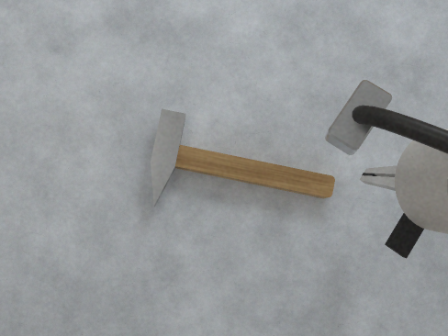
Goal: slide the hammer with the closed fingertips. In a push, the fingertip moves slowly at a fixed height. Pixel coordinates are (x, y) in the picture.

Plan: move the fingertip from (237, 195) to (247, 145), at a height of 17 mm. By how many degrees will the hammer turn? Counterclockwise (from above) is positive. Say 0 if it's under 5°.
28
